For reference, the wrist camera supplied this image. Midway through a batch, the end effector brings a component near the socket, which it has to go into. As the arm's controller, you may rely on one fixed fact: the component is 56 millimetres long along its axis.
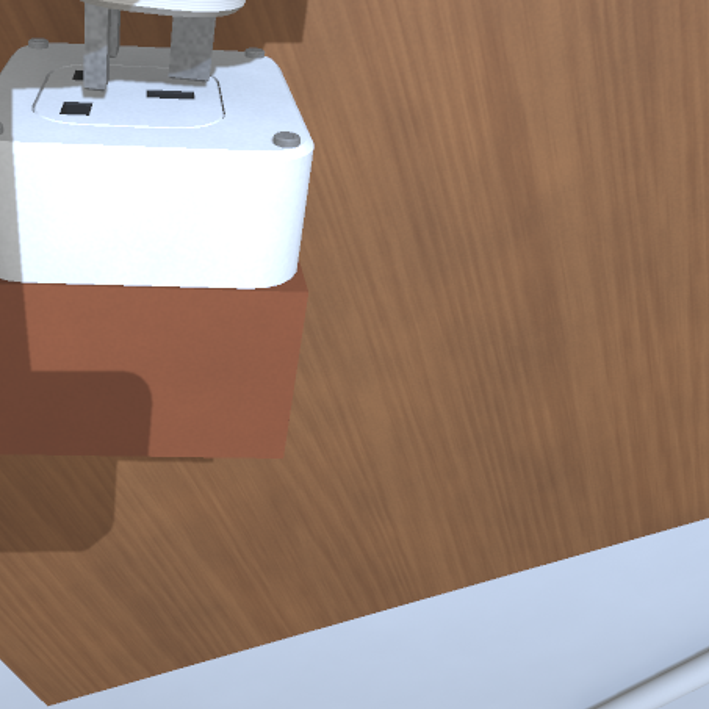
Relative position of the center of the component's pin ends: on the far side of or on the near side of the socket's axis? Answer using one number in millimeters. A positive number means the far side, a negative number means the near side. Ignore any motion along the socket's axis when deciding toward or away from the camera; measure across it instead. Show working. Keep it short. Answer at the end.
Leading end at (151, 74), socket at (131, 93)
Gap along the axis ≈ 2.1 mm
Pushed straight in, it lands at (150, 85)
Its miss has a component of 8.5 px to the far side
Scale that way ≈ 1.45 px/mm
Offset = 8.5 / 1.45 = 5.9 mm
Answer: 5.9
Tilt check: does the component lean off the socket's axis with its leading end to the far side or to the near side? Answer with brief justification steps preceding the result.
If it were straight, the component would be seen about 75° from end-on
It's seen about 74° from end-on
Its back end leans 75 - 74 = 1° to the near side, so its leading end points to the far side
Answer: Far side
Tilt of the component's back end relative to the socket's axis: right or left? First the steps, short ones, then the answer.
Leading end at (151, 74)
10 mm back along its center line: (154, 19)
If it were straight, that would be at (151, 19)
The difference has a component of 2.6 px right
At about 5.28 px/mm, that's 2.6 / 5.28 = 0.5 mm
Its back end leans asin(0.5 / 10) = 3° that way, so its leading end points left
Answer: Right
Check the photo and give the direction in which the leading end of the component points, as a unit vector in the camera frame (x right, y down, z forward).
[-0.10, 0.79, 0.60]
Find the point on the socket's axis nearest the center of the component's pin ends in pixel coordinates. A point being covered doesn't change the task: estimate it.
(131, 81)
